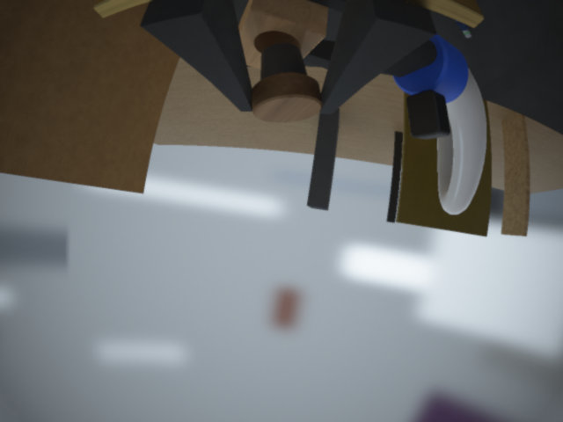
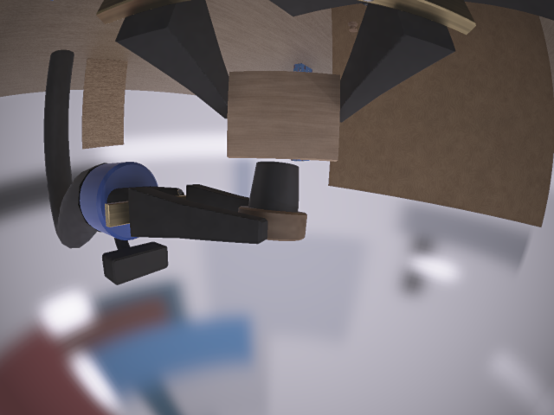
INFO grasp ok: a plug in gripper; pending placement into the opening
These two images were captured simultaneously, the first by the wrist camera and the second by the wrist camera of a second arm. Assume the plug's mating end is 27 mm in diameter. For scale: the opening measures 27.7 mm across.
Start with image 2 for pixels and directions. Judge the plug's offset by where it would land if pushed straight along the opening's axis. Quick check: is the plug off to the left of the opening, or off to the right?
It's off to the right.

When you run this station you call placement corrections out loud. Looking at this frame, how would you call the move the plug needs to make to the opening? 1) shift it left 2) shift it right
1

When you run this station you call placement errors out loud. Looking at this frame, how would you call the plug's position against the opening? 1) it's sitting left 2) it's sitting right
2

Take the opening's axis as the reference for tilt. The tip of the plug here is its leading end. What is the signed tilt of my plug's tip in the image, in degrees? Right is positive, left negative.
4.3°

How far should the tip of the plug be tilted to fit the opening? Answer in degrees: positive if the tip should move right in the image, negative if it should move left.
-4.3°

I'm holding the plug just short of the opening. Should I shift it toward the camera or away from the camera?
I should shift it away from the camera.

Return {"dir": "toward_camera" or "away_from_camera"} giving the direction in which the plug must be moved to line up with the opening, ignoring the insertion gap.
{"dir": "away_from_camera"}

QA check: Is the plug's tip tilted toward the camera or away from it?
The tip is tilted 12.9° away from the camera.
